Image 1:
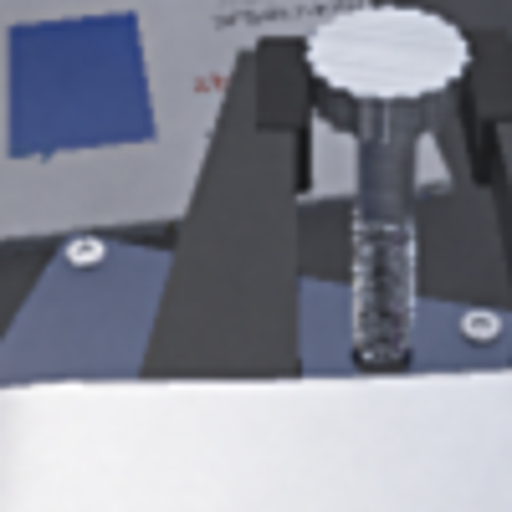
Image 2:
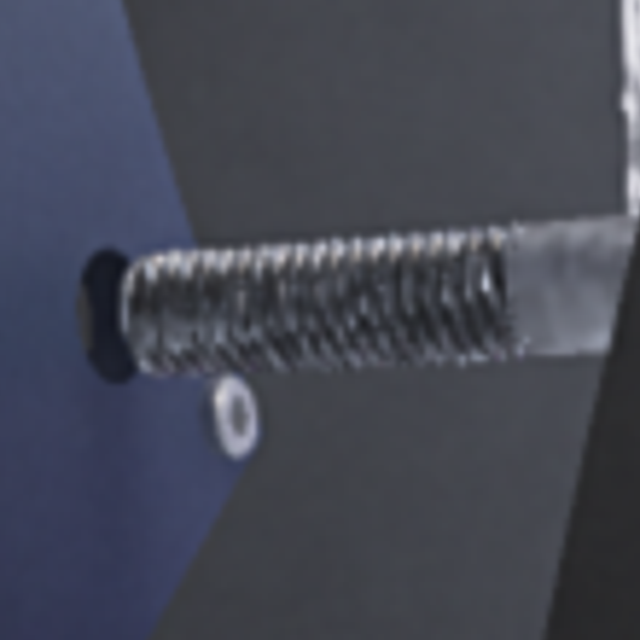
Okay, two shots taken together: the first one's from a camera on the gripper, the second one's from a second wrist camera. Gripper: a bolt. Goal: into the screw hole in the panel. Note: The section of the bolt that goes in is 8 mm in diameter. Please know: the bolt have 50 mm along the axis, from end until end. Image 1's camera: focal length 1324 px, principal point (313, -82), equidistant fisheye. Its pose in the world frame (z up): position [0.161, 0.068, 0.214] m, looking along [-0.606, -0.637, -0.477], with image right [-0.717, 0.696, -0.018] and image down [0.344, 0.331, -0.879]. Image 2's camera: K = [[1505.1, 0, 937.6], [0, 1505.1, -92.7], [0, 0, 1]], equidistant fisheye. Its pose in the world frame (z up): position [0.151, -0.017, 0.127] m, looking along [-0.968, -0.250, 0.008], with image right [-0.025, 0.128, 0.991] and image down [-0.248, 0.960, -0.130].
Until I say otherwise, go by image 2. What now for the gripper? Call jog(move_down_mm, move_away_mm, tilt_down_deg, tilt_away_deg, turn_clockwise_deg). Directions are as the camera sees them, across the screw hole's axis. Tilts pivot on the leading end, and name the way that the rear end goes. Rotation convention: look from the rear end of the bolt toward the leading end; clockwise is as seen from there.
jog(-0.1, 0.1, 0, 0, 0)

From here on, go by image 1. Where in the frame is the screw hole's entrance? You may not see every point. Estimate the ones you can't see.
(382, 355)

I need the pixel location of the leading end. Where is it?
(382, 342)

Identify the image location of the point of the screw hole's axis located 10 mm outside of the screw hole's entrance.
(383, 306)

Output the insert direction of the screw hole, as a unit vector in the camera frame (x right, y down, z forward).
[0.02, 0.88, 0.48]

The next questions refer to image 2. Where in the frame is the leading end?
(149, 316)

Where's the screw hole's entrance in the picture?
(113, 316)

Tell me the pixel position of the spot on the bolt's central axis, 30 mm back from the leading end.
(595, 284)

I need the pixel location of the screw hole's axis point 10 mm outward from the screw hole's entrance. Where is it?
(246, 309)

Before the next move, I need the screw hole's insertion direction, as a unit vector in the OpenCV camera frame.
[-0.99, 0.13, -0.01]

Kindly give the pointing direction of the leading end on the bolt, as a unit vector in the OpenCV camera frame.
[-0.99, 0.13, -0.01]

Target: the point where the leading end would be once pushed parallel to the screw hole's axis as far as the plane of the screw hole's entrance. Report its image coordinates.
(113, 317)

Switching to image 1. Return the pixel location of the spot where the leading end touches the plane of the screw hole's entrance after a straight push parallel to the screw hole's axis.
(382, 355)
